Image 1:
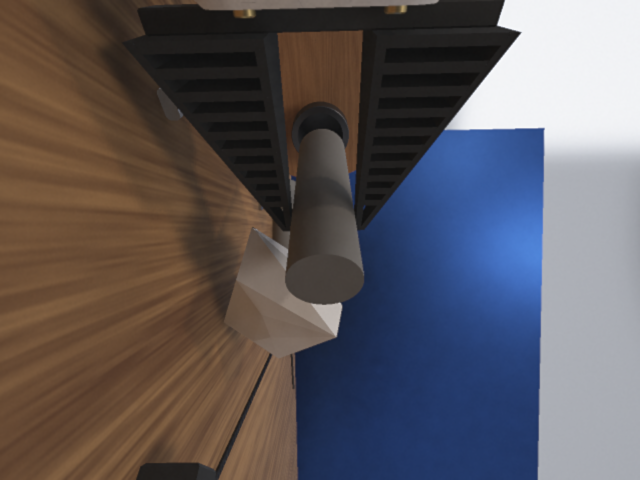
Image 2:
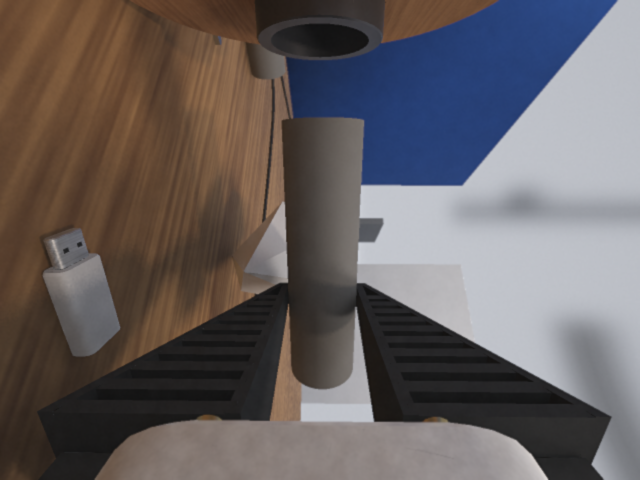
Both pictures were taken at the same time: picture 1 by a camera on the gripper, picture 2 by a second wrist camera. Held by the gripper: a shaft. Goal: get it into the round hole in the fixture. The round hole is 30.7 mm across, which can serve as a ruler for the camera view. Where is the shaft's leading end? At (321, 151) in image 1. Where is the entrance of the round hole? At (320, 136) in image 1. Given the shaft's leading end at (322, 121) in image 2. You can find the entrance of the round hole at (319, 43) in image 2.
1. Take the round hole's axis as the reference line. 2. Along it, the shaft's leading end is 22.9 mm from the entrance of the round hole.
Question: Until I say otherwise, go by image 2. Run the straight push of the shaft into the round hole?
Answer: Yes. It's lined up and straight, so slide it straight in.
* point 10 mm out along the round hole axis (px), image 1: (320, 142)
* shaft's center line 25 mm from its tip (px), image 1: (322, 171)
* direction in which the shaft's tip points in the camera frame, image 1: [0.00, -0.68, 0.74]
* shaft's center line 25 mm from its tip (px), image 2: (322, 194)
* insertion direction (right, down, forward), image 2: [0.00, -0.95, -0.31]
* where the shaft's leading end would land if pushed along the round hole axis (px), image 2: (322, 42)
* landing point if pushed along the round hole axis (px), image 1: (321, 136)
